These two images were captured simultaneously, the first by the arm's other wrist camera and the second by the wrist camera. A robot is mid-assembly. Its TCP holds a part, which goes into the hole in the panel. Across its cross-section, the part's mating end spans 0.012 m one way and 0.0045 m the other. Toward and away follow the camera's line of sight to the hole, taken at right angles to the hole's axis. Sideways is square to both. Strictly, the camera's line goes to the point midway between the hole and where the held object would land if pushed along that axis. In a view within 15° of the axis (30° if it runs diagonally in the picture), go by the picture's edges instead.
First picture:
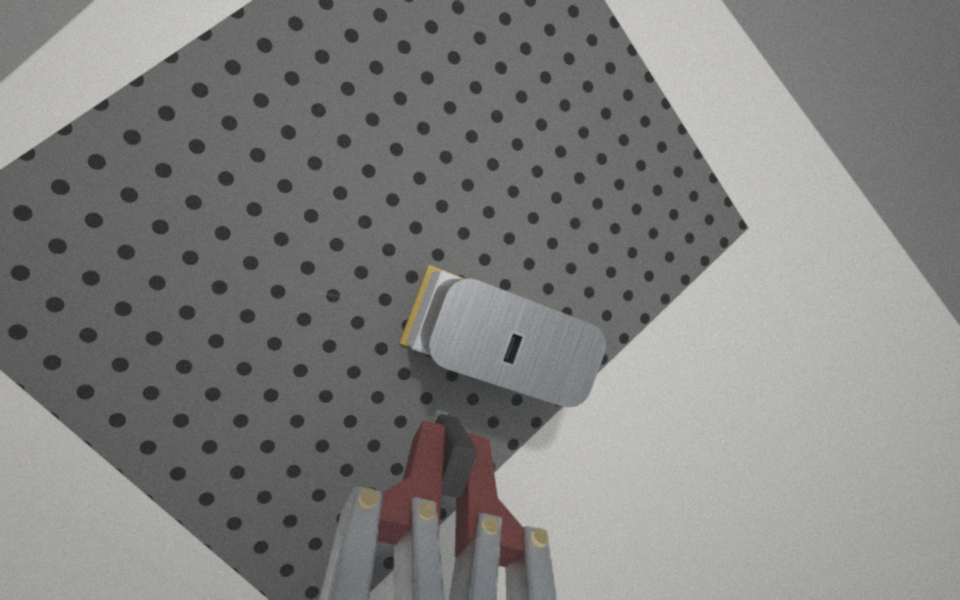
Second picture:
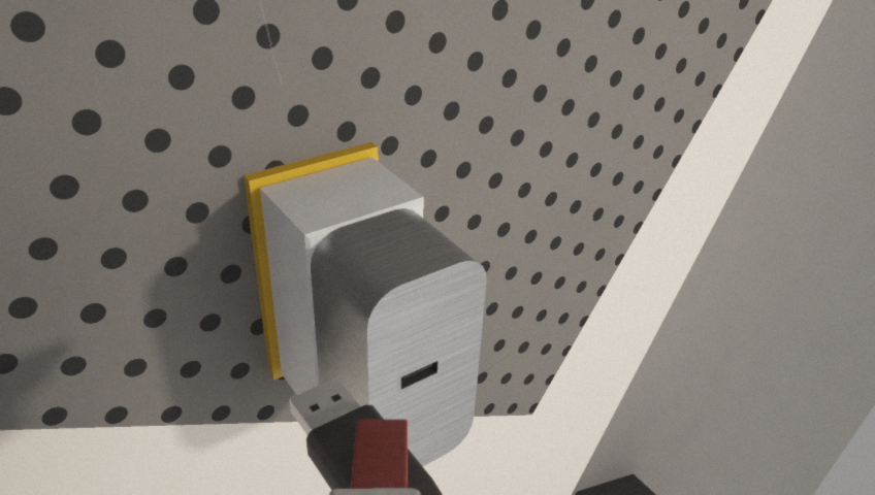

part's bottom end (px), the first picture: (436, 426)
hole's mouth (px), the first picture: (512, 348)
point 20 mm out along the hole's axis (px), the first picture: (529, 357)
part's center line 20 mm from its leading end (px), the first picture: (445, 445)
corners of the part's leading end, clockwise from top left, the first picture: (436, 409), (447, 412), (436, 442), (425, 439)
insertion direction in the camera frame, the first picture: [-0.25, -0.06, 0.97]
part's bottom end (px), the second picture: (314, 393)
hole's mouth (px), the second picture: (419, 374)
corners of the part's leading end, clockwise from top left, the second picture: (288, 397), (337, 376), (338, 390), (290, 411)
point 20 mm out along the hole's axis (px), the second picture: (462, 421)
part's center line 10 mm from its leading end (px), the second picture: (335, 422)
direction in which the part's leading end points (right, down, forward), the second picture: [-0.57, -0.48, 0.67]
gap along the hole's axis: 10.7 mm
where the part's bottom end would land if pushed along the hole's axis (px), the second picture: (293, 365)
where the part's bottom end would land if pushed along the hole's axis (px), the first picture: (432, 417)

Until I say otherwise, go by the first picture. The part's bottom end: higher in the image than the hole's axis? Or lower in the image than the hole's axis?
lower

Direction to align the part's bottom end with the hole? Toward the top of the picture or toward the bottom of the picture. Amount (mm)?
26.1 mm up

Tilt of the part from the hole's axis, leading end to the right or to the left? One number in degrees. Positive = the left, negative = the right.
0

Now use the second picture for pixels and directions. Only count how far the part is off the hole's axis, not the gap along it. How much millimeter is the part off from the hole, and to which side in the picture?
22.6 mm to the left

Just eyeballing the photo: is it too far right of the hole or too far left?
It's too far left.
